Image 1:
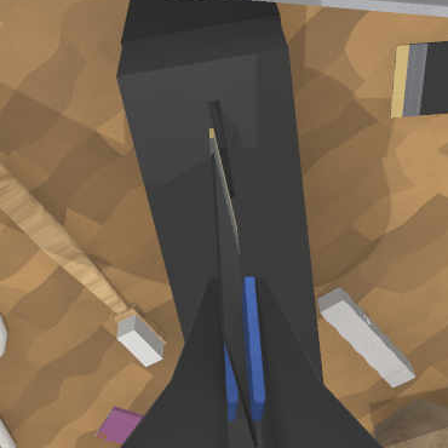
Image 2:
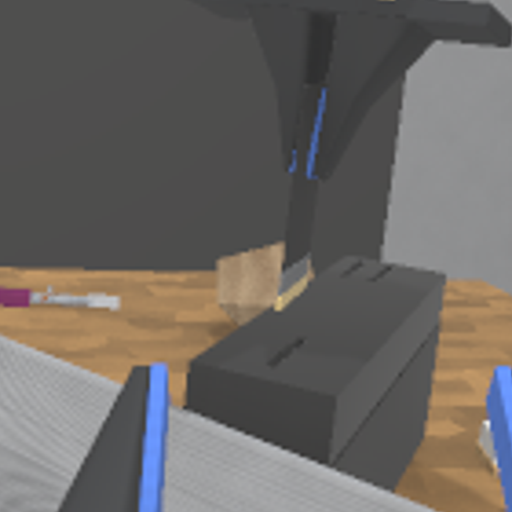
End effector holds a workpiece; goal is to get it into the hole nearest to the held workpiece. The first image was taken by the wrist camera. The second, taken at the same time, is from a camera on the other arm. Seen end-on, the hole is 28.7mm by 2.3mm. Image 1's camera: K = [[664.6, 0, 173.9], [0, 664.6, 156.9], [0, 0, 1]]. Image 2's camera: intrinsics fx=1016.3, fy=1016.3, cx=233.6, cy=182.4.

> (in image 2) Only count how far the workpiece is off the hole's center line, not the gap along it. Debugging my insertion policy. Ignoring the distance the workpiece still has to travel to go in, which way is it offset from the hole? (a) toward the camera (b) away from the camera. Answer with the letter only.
a
